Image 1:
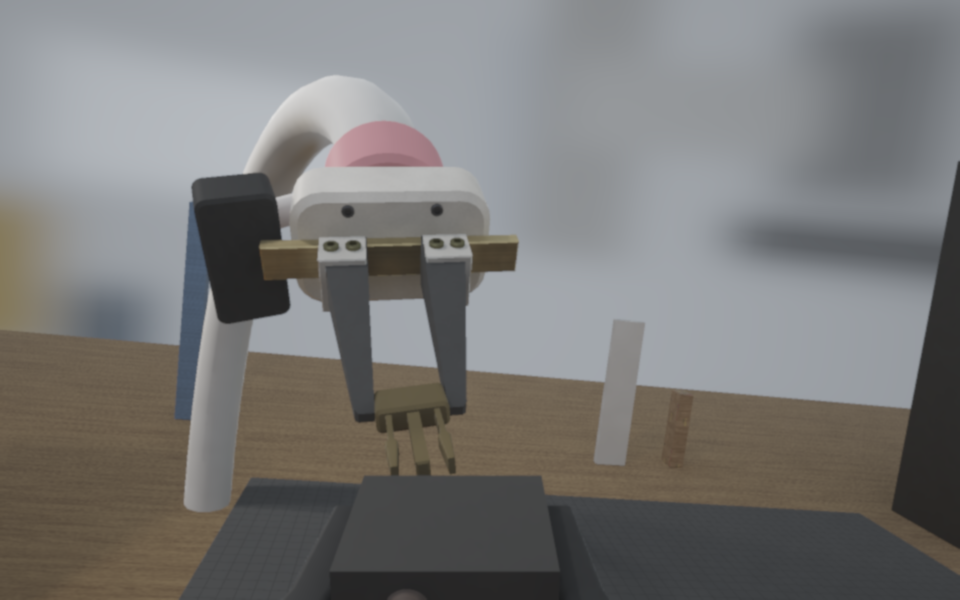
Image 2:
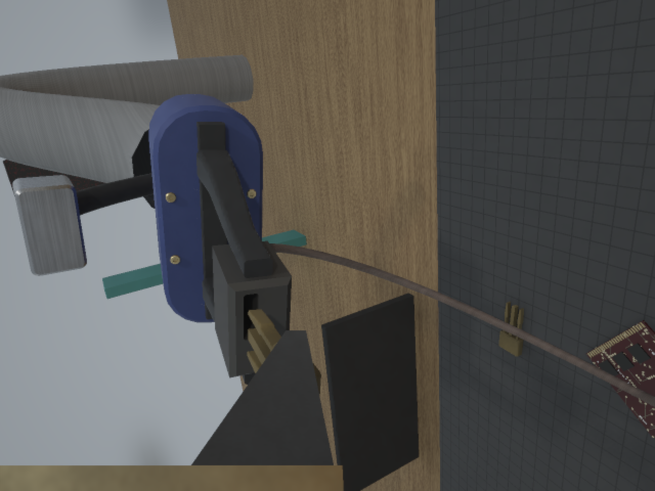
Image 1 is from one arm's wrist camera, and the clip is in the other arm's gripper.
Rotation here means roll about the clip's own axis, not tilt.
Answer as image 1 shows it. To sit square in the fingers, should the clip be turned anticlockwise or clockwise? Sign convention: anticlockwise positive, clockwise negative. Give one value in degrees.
-3.9

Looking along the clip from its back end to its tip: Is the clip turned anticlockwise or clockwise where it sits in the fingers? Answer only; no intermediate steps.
Clockwise
